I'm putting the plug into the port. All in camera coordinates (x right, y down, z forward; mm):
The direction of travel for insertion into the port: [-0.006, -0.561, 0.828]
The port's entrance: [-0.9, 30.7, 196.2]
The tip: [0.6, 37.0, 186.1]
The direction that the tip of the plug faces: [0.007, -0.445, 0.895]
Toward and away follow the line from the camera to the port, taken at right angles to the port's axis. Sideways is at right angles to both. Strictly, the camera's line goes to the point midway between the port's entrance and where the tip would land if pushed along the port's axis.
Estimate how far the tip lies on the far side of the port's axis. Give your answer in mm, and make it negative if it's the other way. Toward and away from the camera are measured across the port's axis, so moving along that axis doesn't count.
-0.4
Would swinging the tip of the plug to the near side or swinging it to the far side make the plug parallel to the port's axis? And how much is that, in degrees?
Near side, 7.7 degrees
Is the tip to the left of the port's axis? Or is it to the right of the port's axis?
Right
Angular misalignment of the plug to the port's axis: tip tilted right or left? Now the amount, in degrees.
Right, 0.7 degrees
